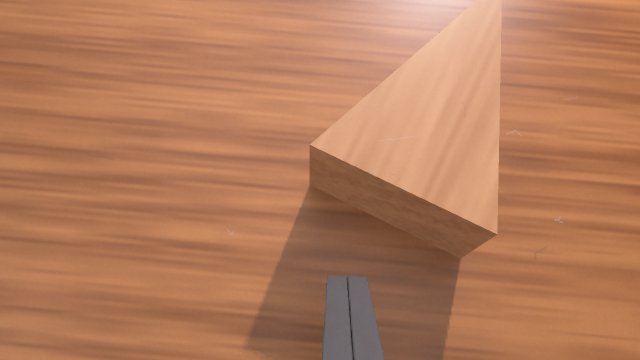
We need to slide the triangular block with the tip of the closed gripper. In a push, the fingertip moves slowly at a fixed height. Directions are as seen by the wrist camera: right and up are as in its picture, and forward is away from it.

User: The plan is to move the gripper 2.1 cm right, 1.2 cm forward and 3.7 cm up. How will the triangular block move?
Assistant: It slides along with almost no turn.

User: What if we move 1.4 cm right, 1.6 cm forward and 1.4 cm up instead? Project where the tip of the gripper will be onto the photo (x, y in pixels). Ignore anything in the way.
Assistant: (389, 240)
